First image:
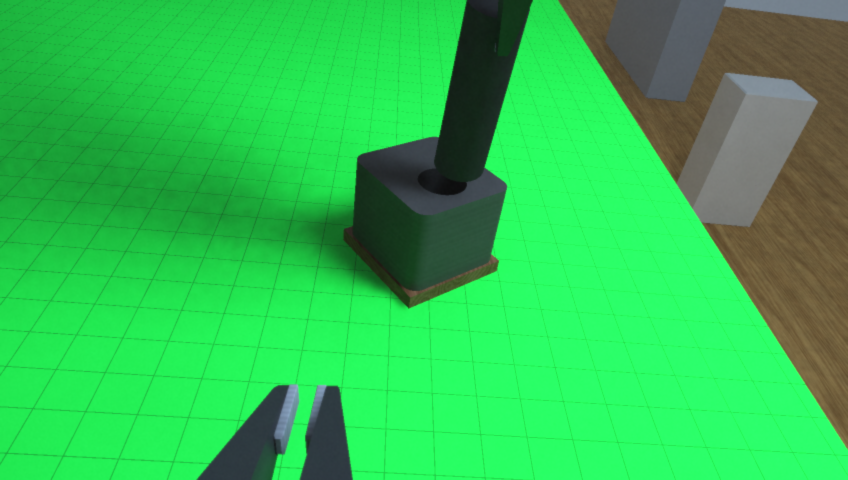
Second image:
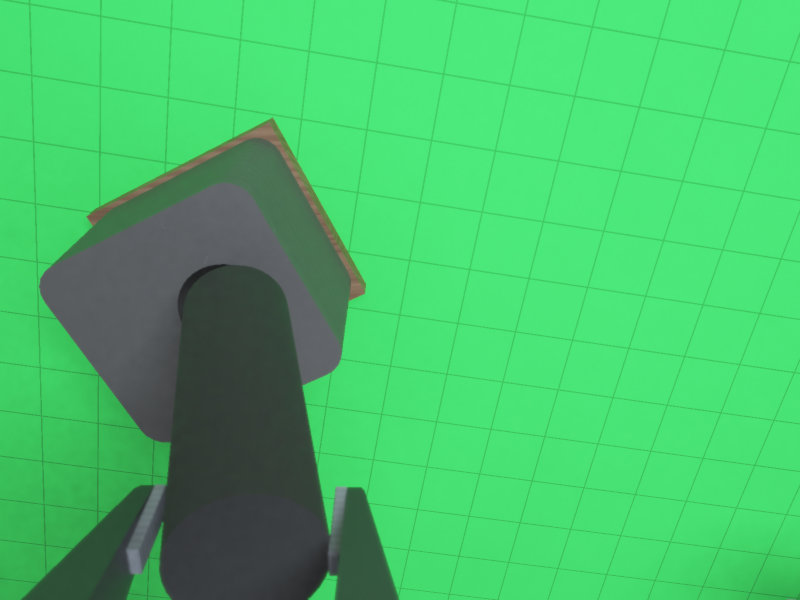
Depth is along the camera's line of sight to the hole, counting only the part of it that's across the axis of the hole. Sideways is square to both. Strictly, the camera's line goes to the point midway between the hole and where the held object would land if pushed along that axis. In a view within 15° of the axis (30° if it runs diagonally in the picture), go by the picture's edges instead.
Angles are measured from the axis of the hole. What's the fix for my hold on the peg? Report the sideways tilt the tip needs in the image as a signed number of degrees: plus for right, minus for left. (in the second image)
10.6°
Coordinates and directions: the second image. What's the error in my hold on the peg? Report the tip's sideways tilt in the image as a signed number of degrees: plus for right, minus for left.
-10.6°
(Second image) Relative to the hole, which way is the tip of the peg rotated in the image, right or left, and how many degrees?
Left, 10.6 degrees
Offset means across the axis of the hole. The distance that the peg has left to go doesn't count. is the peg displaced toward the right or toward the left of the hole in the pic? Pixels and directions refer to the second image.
toward the right
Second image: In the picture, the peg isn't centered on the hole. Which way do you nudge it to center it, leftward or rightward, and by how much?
Leftward, 3 mm
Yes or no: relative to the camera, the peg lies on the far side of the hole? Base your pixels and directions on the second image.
No
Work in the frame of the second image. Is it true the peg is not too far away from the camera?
Yes
